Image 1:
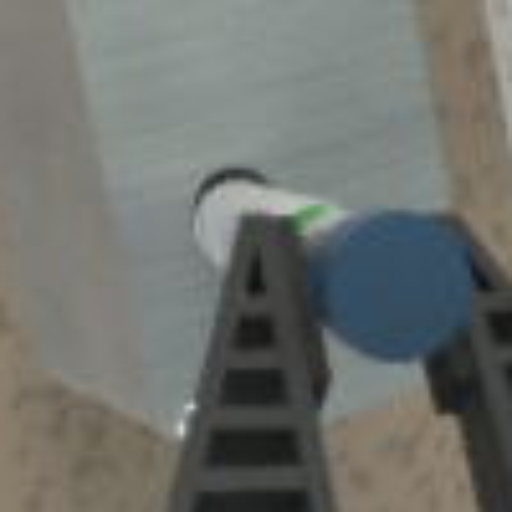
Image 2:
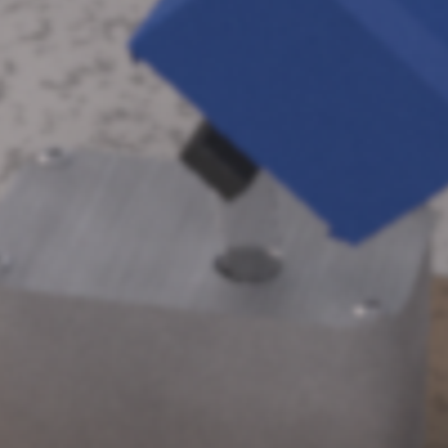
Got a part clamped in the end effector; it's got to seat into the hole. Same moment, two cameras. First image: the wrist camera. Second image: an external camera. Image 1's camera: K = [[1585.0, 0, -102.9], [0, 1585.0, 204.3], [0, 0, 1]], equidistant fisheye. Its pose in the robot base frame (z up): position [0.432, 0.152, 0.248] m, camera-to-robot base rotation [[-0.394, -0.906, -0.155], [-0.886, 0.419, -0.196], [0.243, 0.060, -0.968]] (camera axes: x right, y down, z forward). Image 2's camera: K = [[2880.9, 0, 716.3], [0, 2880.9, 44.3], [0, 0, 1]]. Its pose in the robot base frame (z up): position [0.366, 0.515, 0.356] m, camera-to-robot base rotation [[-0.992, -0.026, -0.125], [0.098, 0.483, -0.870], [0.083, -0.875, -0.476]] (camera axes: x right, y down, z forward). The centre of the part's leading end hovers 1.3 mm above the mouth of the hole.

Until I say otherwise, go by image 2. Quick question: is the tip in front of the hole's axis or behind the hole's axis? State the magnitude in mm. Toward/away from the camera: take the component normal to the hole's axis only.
in front, 1.2 mm
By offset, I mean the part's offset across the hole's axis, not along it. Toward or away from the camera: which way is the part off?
Toward the camera
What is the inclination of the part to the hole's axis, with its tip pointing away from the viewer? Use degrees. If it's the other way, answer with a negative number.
13
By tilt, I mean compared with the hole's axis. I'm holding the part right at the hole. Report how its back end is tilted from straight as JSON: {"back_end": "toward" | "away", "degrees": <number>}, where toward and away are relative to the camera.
{"back_end": "toward", "degrees": 13}
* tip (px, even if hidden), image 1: (235, 223)
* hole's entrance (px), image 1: (236, 213)
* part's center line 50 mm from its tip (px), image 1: (346, 266)
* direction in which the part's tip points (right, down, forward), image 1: [0.00, -0.07, 1.00]
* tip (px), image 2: (252, 260)
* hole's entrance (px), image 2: (248, 263)
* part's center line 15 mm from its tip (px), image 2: (244, 201)
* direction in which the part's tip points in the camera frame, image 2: [-0.01, 0.74, 0.67]
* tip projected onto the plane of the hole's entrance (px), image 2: (252, 266)
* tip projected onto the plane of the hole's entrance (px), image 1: (230, 223)
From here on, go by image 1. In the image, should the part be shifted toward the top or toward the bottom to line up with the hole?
Toward the top
